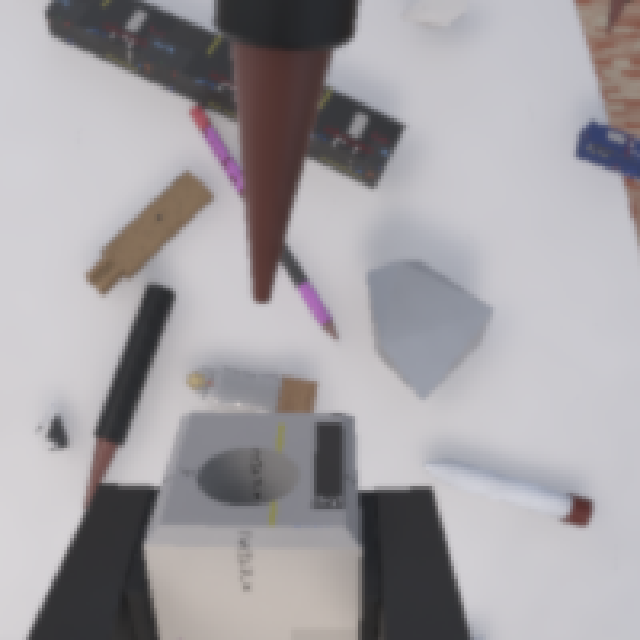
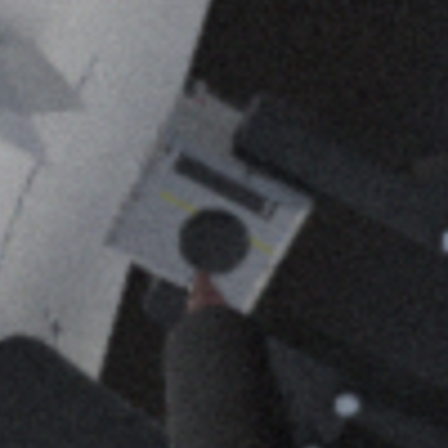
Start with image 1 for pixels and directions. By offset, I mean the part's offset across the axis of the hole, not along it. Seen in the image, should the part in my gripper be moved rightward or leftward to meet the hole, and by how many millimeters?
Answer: Leftward, 2.8 mm
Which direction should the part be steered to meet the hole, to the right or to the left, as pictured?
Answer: It should be steered to the left.
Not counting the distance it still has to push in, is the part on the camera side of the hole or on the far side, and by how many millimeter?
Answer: On the far side, 1.4 mm.
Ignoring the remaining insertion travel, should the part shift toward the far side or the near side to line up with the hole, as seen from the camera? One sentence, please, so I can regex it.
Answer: It should shift toward the near side.
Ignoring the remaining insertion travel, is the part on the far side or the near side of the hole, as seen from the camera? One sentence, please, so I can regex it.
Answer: It is on the far side.
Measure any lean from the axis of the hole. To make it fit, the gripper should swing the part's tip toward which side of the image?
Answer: Right
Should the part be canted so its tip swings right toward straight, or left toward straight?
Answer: Right
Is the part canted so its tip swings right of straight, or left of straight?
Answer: Left
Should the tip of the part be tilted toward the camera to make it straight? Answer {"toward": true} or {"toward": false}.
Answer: {"toward": true}
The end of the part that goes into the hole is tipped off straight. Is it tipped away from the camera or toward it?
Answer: away
